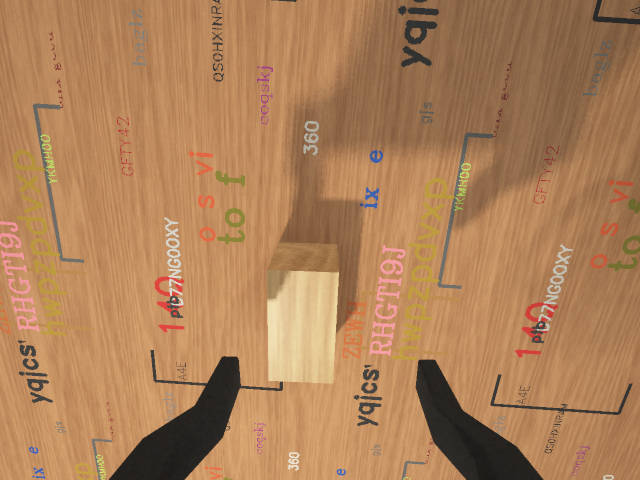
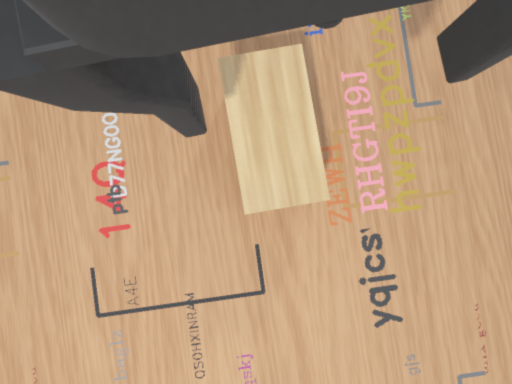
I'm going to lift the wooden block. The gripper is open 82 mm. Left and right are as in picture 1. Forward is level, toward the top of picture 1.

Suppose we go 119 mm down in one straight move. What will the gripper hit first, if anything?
The table
